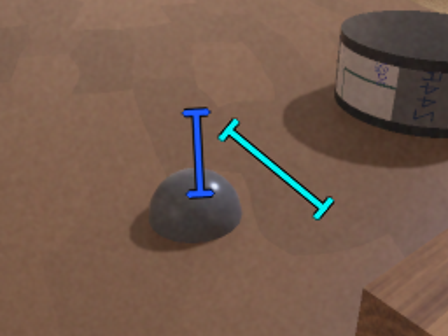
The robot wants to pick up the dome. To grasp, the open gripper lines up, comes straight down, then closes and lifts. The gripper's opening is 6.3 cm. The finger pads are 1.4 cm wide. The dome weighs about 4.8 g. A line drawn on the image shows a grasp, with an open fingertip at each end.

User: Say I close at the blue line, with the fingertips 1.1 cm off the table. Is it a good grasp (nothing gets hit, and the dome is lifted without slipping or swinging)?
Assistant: No.
